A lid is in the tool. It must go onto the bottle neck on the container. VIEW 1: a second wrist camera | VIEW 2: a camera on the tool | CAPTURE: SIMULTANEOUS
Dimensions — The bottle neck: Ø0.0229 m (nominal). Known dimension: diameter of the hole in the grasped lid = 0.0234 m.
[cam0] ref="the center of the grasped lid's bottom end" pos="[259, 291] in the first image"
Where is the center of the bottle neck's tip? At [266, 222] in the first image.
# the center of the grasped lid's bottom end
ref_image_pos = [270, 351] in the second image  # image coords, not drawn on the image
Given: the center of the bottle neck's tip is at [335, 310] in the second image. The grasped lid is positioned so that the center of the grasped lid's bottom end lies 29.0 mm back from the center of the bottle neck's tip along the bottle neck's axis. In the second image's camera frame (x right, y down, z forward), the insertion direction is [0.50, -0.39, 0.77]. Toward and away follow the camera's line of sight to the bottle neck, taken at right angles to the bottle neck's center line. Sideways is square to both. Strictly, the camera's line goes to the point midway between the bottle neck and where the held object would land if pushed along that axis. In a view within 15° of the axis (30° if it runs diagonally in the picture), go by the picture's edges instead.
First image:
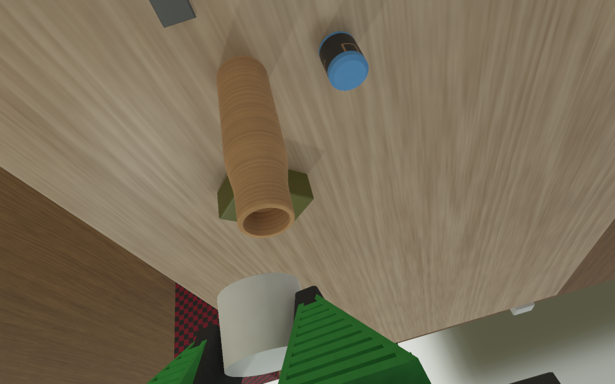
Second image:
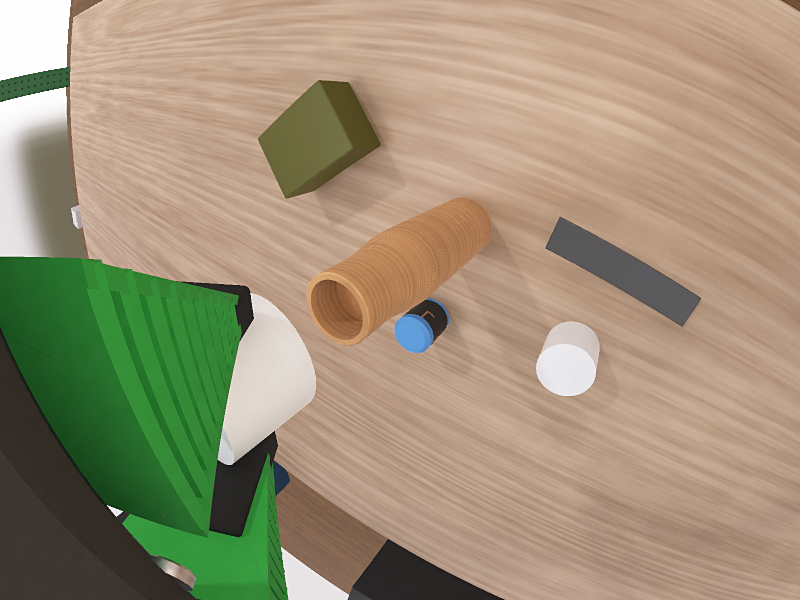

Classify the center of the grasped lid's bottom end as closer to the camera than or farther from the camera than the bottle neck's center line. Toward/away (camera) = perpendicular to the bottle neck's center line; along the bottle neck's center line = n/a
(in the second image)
closer
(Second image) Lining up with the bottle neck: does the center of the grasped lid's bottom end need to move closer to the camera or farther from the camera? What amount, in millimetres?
7 mm farther
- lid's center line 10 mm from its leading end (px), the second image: [236, 373]
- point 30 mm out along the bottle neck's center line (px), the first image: [278, 293]
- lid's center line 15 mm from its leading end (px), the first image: [267, 336]
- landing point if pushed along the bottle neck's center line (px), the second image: [348, 299]
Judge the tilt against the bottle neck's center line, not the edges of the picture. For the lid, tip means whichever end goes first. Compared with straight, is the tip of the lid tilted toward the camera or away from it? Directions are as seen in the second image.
The tip is tilted 3° toward the camera.
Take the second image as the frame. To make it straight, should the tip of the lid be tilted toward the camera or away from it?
The tip should be tilted 3° away from the camera.
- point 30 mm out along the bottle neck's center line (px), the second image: [257, 363]
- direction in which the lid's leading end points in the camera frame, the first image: [-0.23, -0.78, 0.59]
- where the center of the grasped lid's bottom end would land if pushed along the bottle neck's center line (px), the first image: [250, 222]
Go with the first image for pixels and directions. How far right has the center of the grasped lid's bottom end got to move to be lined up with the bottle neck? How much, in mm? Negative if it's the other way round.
+6
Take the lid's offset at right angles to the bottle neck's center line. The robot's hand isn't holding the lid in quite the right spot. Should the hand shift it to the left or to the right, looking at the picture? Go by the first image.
It should shift it to the right.
